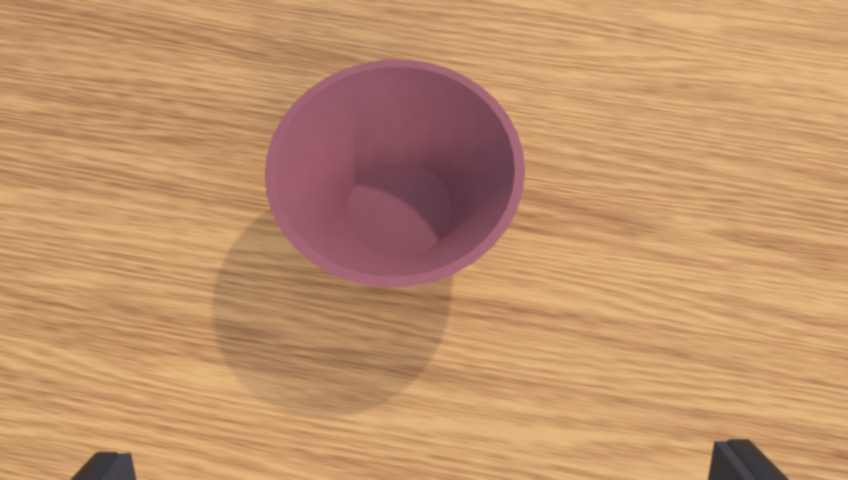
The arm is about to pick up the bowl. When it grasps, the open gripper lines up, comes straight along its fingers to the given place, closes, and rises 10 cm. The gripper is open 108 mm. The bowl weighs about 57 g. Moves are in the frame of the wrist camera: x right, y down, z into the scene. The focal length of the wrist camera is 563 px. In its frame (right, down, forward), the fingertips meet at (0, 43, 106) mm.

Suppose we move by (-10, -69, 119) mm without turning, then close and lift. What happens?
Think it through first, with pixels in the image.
Open fingertips: (264, 177) and (534, 172)
Their height above the table: 11 mm
Way in: clear.
The fingers overlap it by 43 mm from their tips.
Width at the pads: 78 mm
Once gripped, the pads press on it about 25° from head-on.
Weight: about 57 g
Center of mass: (397, 192)
The pads can hold that.
Answer: It's held firmly, and lifts cleanly.
